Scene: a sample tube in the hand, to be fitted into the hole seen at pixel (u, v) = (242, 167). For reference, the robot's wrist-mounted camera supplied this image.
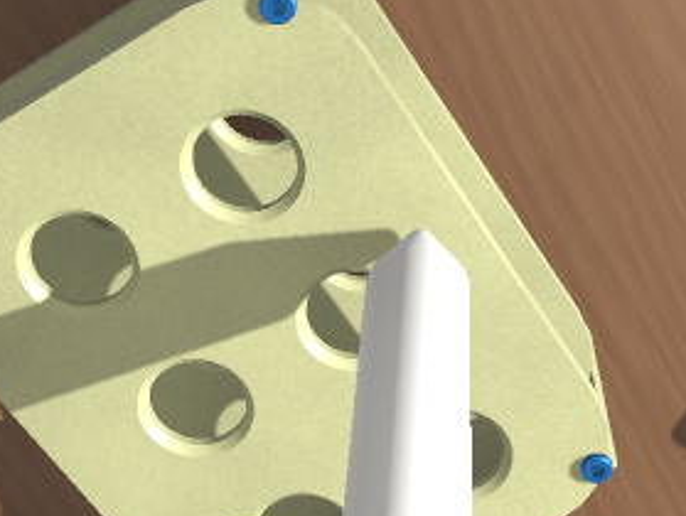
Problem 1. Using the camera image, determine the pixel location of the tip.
x=419, y=239
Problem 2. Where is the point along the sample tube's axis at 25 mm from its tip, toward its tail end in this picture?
x=414, y=353
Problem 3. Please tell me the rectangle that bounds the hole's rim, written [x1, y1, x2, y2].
[189, 118, 296, 215]
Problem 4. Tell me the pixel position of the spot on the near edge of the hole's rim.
x=248, y=118
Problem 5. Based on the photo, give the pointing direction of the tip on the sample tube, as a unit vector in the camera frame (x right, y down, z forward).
[-0.02, -0.53, 0.85]
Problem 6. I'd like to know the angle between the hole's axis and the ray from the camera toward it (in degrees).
24
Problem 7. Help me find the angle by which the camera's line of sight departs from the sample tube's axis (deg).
32
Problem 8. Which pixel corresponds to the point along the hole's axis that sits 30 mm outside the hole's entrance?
x=212, y=273
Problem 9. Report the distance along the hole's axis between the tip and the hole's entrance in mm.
2.8 mm
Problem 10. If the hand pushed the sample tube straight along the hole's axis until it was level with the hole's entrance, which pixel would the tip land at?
x=419, y=230
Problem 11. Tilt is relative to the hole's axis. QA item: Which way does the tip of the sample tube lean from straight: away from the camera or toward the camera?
The tip leans 6° toward the camera.
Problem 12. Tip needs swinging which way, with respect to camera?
Away from the camera.
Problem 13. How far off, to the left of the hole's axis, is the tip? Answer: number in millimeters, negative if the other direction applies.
-23.9
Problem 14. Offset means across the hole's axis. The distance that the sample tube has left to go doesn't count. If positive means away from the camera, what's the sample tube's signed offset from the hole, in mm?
+5.3 mm
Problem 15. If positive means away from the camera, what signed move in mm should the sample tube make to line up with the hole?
-5.3 mm
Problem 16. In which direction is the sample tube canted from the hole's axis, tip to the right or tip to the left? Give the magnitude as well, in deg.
0°
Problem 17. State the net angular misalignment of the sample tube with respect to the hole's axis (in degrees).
6
